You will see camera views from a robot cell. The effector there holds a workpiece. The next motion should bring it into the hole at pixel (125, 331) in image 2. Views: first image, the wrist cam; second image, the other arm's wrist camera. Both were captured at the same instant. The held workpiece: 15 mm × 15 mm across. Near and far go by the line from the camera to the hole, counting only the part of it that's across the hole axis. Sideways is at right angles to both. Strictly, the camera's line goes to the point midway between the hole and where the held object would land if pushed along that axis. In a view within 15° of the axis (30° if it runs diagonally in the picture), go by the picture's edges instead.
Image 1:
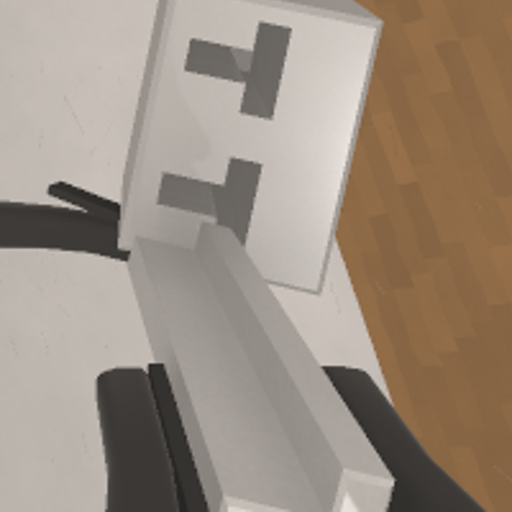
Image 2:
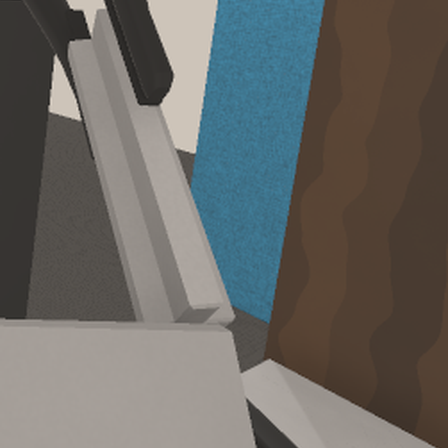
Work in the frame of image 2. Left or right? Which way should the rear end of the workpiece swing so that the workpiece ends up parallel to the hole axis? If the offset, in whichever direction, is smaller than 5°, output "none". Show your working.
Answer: Leading end at [195, 320]
50 mm back along its center line: [118, 77]
If it were straight, that would be at [147, 60]
The difference has a component of 30.8 px left
At about 5.04 px/mm, that's 30.8 / 5.04 = 6.1 mm
Its rear end leans asin(6.1 / 50) = 7° that way, so its leading end points right
So: Right
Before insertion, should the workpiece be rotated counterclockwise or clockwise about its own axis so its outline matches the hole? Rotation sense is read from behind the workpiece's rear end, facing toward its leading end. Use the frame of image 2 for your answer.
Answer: Counterclockwise
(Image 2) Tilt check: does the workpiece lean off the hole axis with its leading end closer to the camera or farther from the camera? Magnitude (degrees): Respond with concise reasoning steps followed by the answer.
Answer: Leading end at [195, 320]
50 mm back along its center line: [118, 77]
If it were straight, that would be at [147, 60]
The difference has a component of 10.5 px farther from the camera
At about 2.28 px/mm, that's 10.5 / 2.28 = 4.6 mm
Its rear end leans asin(4.6 / 50) = 5° that way, so its leading end points closer to the camera
So: Closer, 5°
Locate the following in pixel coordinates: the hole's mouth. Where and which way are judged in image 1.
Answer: [206, 198]
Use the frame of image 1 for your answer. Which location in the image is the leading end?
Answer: [174, 260]
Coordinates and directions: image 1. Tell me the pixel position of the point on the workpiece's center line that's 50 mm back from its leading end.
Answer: [256, 450]
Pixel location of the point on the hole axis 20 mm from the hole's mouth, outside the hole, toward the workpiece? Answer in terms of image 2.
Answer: [110, 214]
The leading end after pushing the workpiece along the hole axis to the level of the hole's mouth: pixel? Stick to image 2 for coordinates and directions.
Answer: [196, 330]
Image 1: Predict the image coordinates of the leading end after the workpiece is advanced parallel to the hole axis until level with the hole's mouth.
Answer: [174, 255]
